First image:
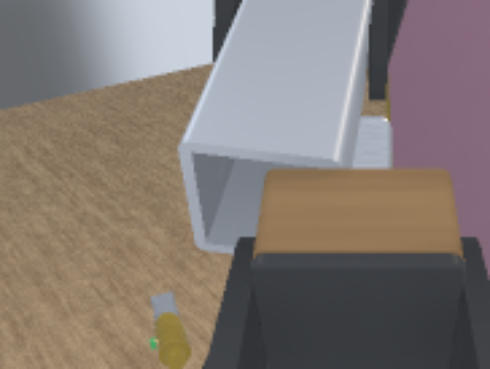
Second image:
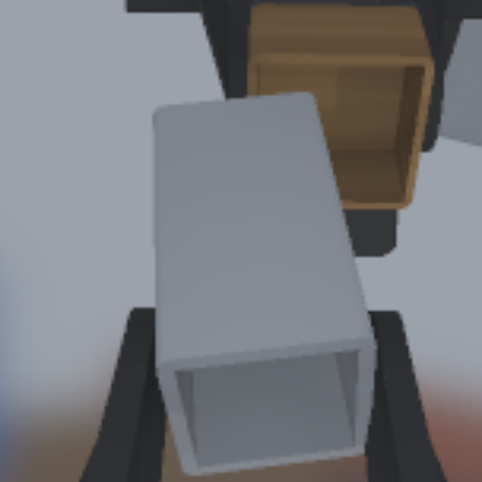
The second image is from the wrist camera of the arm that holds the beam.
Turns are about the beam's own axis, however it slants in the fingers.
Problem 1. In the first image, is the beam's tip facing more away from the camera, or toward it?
toward
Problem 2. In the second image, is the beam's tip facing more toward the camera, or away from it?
away
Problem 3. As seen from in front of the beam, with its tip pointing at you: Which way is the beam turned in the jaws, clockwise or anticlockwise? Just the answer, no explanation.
clockwise
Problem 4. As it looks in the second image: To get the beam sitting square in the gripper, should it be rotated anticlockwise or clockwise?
clockwise
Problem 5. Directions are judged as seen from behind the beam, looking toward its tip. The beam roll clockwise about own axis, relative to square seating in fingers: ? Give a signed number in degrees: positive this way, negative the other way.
-4
